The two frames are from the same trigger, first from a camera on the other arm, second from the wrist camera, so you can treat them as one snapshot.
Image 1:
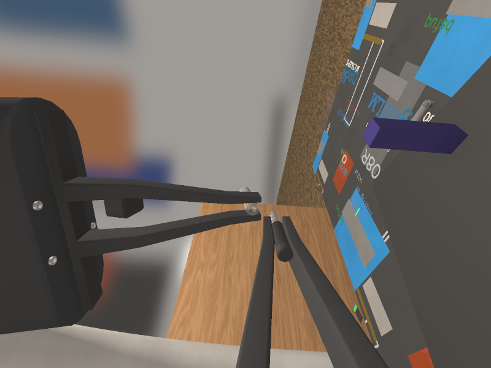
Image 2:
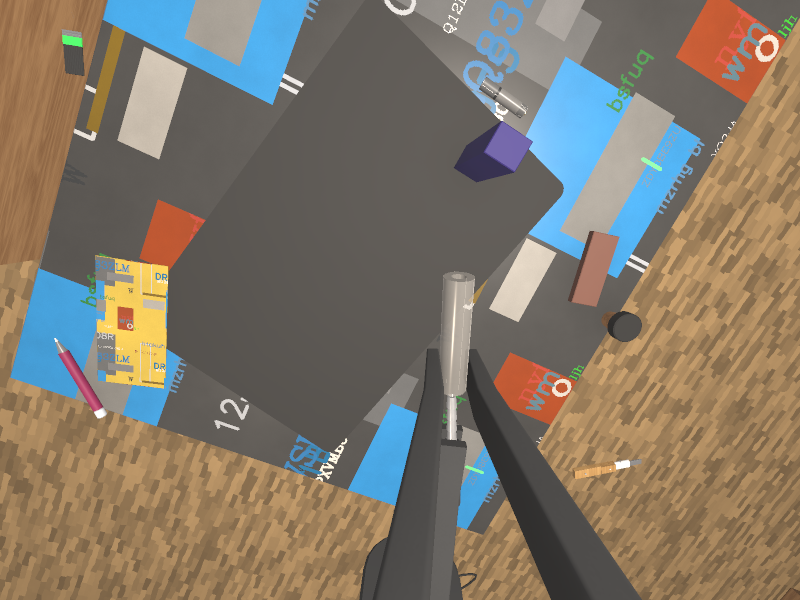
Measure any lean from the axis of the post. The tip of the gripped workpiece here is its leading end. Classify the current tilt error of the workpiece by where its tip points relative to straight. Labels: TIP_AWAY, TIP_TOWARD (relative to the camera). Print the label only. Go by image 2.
TIP_AWAY

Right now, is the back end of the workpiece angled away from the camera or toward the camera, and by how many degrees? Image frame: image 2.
Toward the camera, 9 degrees

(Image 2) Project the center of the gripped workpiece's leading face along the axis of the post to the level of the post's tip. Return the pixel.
[452, 414]

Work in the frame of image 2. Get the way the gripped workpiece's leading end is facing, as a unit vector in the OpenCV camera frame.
[0.00, 0.93, 0.37]

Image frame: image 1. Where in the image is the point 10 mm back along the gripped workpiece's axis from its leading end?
[250, 204]

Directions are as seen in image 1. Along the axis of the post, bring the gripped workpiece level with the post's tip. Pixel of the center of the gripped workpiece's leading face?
[253, 214]

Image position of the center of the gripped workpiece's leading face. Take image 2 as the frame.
[452, 388]

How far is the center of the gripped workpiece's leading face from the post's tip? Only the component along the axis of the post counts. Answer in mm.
10.2 mm

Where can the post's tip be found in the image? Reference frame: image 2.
[451, 395]

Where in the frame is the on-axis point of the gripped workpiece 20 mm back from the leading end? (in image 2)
[455, 337]

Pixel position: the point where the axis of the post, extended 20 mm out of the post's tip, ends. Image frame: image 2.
[451, 347]

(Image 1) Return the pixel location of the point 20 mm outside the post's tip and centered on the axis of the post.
[270, 203]

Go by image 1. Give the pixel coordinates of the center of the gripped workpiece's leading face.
[252, 209]

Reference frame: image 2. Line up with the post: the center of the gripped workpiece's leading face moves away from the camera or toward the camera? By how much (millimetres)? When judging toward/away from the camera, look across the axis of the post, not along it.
away, 13.2 mm

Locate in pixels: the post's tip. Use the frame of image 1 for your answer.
[272, 212]

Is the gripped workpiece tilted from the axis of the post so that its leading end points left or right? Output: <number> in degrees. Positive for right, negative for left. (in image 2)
-3

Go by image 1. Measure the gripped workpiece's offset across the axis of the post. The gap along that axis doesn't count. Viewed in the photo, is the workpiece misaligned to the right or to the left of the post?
Left

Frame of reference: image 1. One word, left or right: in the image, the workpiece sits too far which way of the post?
left
